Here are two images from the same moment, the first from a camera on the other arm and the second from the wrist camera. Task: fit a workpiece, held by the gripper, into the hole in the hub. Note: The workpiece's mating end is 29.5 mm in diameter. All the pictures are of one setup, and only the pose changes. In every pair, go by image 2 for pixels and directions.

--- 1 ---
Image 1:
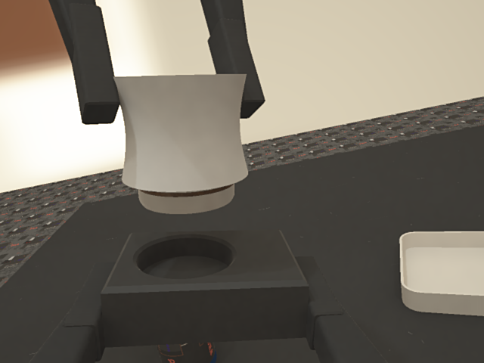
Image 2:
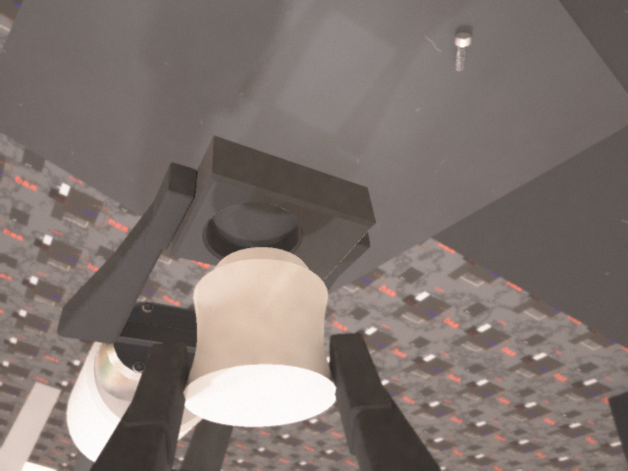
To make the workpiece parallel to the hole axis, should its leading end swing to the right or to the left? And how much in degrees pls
Left, 2 degrees
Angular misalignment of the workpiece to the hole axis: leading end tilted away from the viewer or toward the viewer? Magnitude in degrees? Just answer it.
0 degrees
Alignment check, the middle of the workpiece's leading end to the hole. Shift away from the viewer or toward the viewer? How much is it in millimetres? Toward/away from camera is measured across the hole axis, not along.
Away, 2.3 mm
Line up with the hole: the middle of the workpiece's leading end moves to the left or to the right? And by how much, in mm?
Left, 2.1 mm
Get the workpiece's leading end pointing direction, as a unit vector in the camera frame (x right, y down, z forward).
[-0.06, -0.76, 0.64]

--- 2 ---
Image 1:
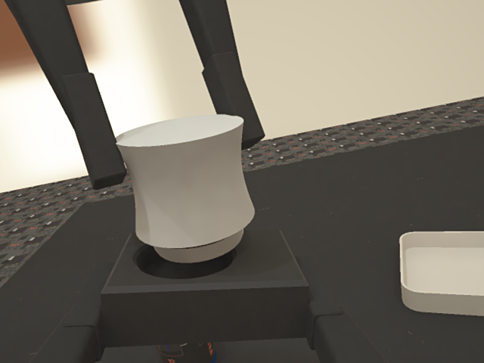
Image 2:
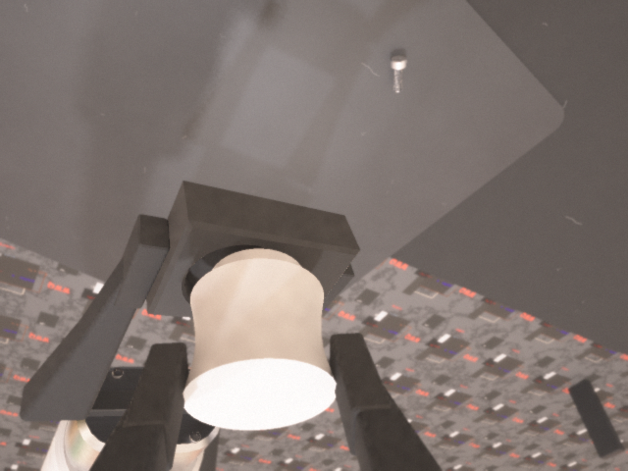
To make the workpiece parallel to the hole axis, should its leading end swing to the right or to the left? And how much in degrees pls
Left, 9 degrees
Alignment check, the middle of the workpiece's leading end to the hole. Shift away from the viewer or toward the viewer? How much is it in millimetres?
Away, 2.0 mm
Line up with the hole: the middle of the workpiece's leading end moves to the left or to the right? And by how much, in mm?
Left, 6.3 mm
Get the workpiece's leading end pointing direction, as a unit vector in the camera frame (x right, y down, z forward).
[-0.10, -0.72, 0.68]

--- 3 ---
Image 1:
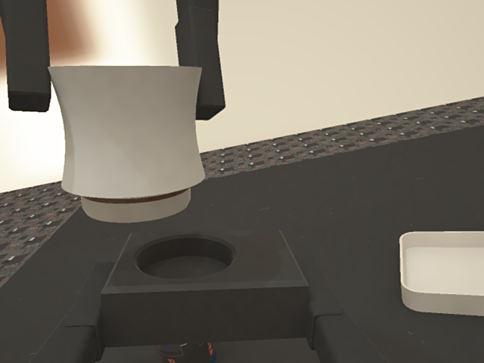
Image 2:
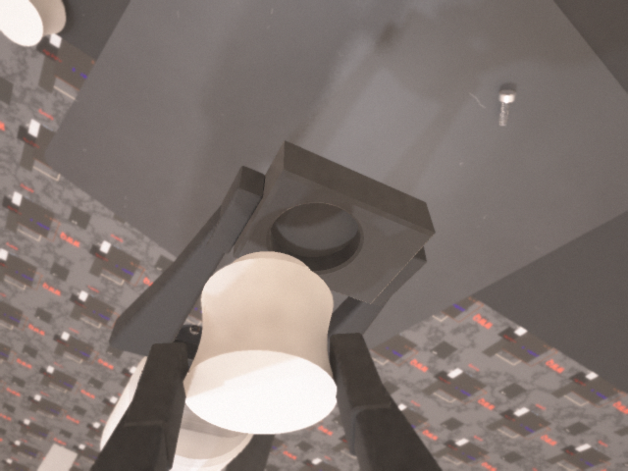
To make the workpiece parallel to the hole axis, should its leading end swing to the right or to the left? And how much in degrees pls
Left, 1 degree
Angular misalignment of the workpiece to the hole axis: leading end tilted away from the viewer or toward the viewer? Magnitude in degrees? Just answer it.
0 degrees
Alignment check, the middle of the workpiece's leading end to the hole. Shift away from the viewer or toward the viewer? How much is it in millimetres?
Toward, 1.0 mm
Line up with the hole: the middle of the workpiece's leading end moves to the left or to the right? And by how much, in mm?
Right, 14.3 mm
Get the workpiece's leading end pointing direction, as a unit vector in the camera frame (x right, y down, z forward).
[-0.01, -0.66, 0.75]

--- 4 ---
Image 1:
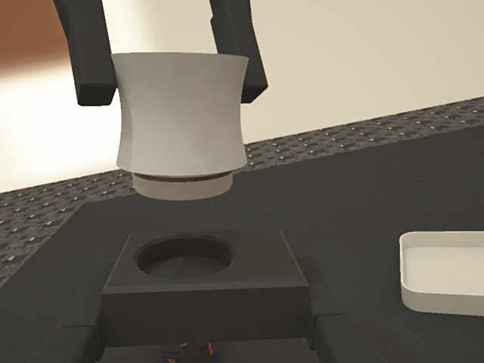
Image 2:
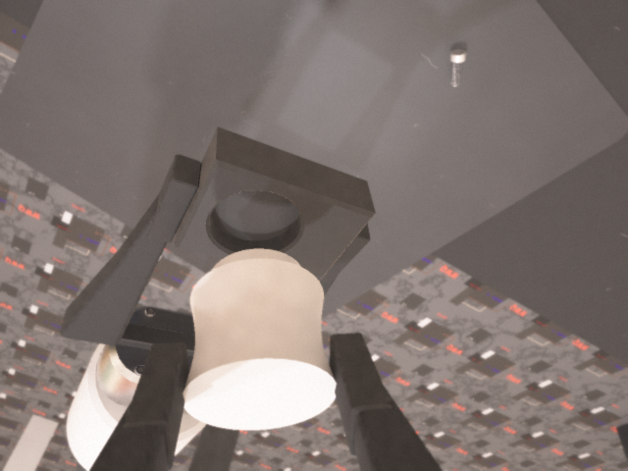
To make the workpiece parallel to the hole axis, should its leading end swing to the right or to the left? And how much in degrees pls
0 degrees
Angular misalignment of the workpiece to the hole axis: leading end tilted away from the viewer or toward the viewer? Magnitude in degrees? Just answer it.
0 degrees
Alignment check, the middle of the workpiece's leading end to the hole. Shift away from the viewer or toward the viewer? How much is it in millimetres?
0.0 mm
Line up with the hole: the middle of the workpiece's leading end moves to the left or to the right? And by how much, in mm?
0.0 mm
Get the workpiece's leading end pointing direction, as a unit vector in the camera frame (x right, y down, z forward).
[-0.10, -0.72, 0.68]
